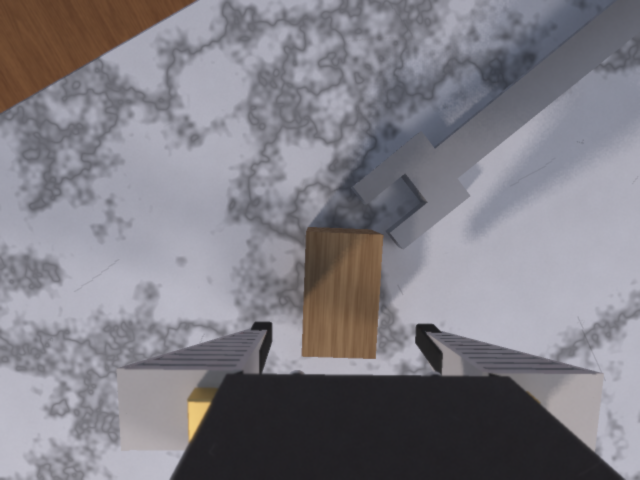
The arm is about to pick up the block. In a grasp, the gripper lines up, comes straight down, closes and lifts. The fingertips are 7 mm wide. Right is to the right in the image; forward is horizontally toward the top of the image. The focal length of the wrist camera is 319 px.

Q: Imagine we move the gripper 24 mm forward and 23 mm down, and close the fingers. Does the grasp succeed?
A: Yes.

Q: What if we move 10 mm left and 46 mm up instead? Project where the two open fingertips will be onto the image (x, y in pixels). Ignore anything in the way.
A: (217, 394) and (429, 396)

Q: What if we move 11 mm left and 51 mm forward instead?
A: (243, 214) and (392, 216)

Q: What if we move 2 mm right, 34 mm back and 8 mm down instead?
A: (280, 394) and (411, 396)

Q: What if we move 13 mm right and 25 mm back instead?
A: (303, 385) and (442, 387)

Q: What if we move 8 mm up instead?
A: (270, 339) and (421, 341)

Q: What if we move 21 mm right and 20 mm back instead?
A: (321, 376) and (460, 377)
